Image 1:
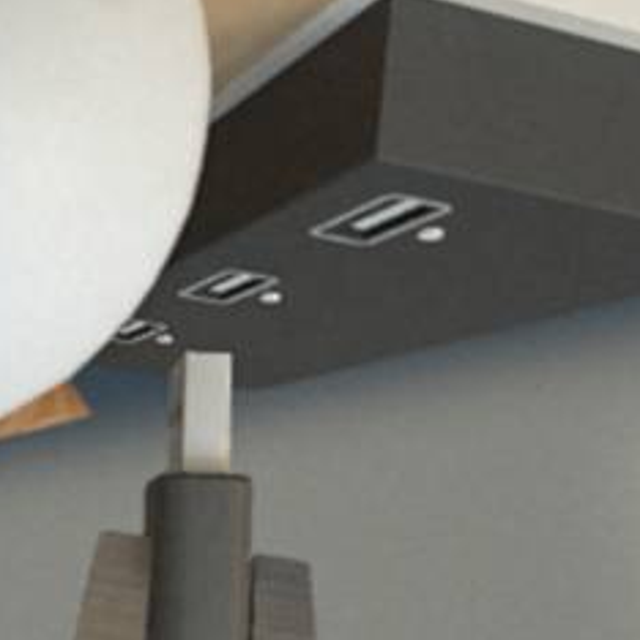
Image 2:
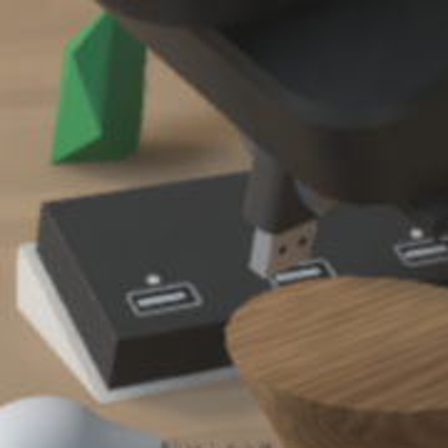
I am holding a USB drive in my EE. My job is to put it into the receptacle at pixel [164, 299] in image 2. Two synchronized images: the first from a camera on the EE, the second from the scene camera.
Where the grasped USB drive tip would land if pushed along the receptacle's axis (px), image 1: [210, 256]
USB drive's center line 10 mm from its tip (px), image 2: [287, 221]

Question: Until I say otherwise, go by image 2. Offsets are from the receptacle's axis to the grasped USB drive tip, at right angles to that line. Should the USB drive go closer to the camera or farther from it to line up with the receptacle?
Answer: Closer

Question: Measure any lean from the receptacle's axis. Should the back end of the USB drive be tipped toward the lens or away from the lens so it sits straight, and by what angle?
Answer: Toward the lens, 4°
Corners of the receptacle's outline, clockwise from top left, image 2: [129, 295], [188, 285], [198, 302], [139, 313]
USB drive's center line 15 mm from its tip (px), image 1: [195, 508]
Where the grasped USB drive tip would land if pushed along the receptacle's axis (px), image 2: [269, 305]
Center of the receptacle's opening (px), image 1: [377, 220]
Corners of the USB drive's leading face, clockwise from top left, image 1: [185, 350], [231, 352], [212, 370], [170, 369]
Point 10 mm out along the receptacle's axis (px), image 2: [171, 260]
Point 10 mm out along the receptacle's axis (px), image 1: [366, 332]

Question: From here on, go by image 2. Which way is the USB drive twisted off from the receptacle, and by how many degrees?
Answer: Counterclockwise, 16°

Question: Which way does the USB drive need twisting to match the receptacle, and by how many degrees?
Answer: Clockwise, 16°

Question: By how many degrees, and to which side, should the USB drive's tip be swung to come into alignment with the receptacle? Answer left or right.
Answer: 3 degrees, left

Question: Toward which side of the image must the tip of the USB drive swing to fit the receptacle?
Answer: Left
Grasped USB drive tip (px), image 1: [199, 361]
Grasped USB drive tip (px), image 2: [279, 263]

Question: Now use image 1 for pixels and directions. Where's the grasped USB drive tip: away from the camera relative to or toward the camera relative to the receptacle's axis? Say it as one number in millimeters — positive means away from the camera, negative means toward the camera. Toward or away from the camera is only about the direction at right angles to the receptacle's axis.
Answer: 15

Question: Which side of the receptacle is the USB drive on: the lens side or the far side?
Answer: the far side
